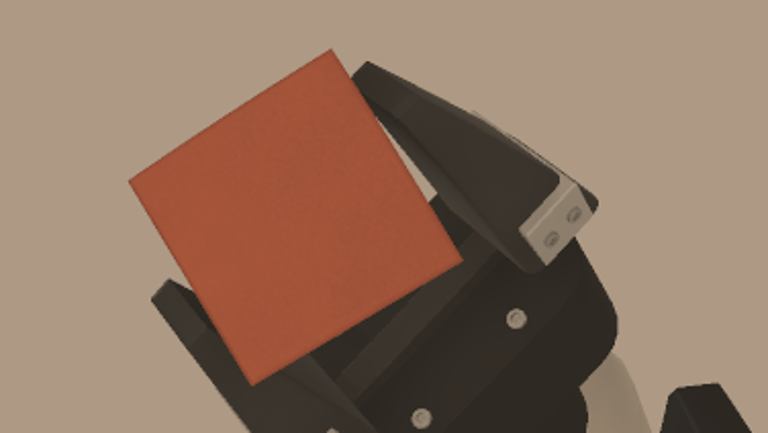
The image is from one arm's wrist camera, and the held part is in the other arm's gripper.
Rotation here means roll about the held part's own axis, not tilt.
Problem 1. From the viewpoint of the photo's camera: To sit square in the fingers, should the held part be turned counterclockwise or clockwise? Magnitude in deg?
Counterclockwise, 16°

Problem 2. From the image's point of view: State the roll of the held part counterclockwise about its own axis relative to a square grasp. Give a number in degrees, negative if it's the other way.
-16
